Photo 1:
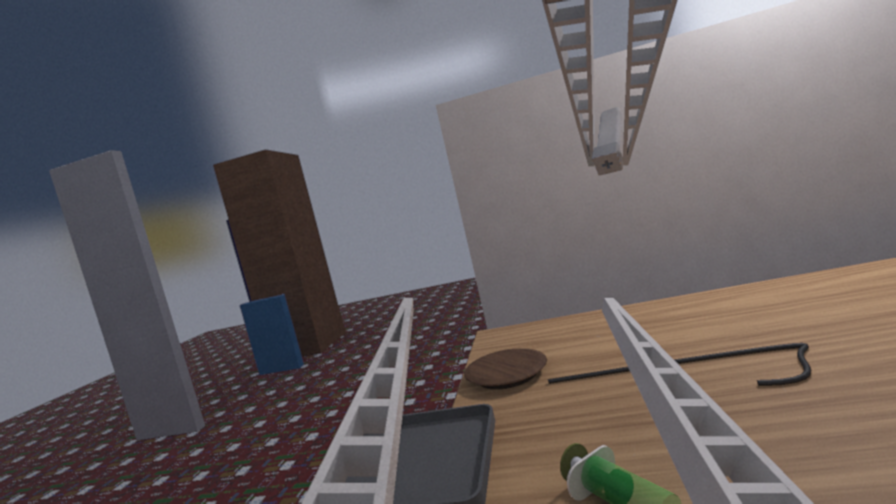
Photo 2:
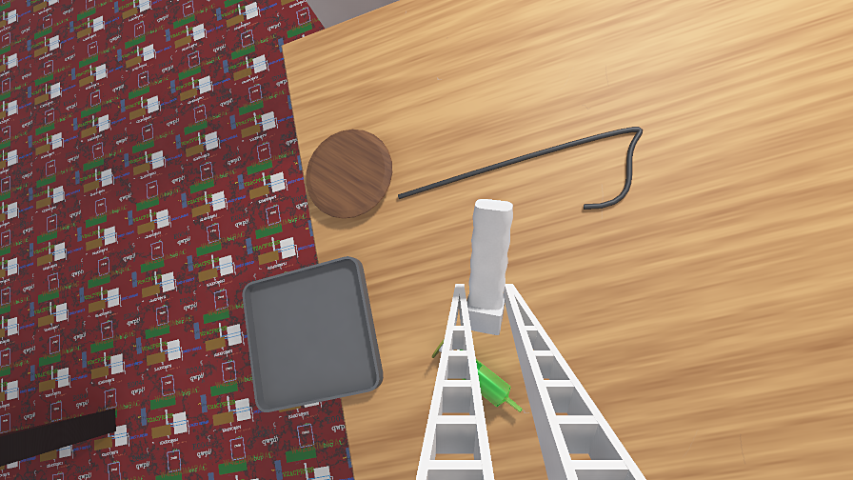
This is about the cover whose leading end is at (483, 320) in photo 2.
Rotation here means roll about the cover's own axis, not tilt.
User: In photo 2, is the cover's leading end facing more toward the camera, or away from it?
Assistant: Away
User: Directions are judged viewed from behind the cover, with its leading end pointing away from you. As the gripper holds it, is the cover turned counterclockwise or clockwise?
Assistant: Clockwise
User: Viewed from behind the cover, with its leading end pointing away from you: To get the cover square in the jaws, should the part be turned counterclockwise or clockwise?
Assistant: Counterclockwise
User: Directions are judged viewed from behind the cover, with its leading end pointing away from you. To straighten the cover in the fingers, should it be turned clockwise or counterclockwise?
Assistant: Counterclockwise
